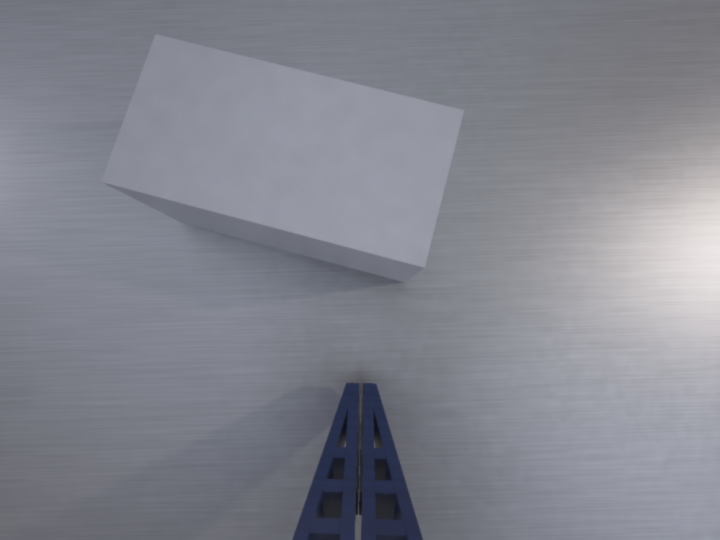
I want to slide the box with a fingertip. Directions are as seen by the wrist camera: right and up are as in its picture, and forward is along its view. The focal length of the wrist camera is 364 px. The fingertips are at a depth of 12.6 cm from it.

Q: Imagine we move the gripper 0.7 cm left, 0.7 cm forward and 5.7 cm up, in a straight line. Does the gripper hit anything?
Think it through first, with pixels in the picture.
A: Path of the gripper's tip: [361, 394] to [342, 231]
Height above the table: 0.8 cm to 0.8 cm
After 4.0 cm, a finger hits the box at [362, 267].
Answer: Yes.

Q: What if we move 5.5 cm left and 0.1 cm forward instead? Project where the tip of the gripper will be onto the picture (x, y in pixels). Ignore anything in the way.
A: [205, 393]
